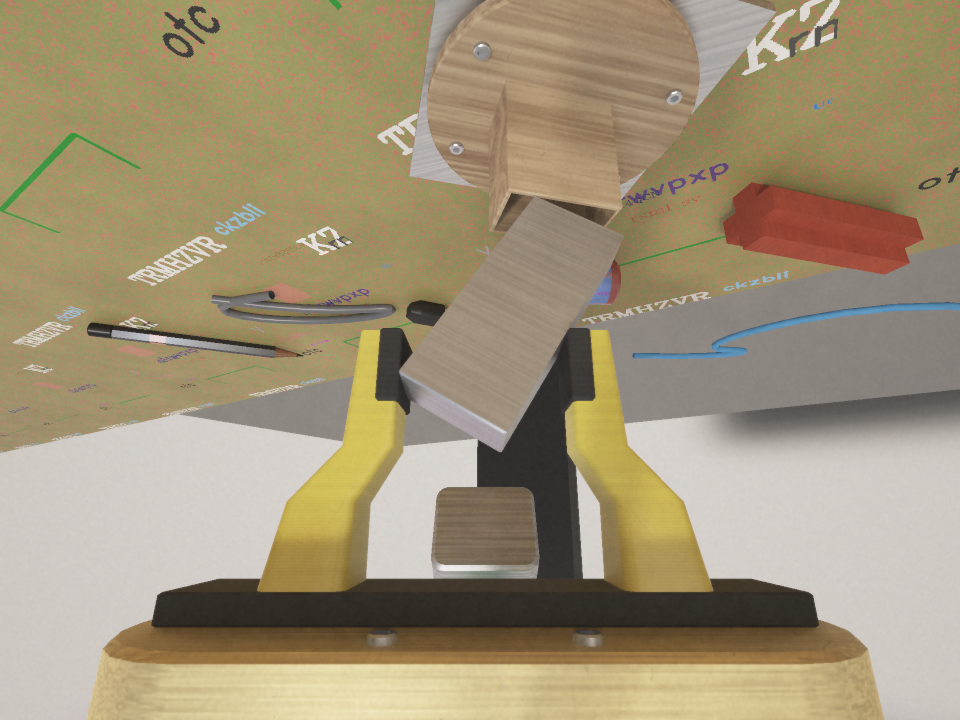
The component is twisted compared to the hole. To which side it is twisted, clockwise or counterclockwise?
Counterclockwise

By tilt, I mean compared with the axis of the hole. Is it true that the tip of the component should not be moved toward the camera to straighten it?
No

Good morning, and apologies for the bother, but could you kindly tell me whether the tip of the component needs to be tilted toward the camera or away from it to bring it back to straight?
Toward

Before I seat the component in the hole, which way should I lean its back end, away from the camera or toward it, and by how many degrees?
Away from the camera, by 18 degrees.

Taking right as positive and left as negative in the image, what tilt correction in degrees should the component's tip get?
-28°

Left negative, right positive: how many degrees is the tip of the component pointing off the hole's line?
28°

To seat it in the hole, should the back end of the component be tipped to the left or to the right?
right

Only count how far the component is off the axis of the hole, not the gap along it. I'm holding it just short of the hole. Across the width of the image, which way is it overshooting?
To the right.

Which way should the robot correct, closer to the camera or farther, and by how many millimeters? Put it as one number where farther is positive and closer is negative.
+5.2 mm

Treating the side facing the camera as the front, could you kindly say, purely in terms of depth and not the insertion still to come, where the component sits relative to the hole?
In front of it

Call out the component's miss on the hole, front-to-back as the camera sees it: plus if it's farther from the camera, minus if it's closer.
-5.2 mm
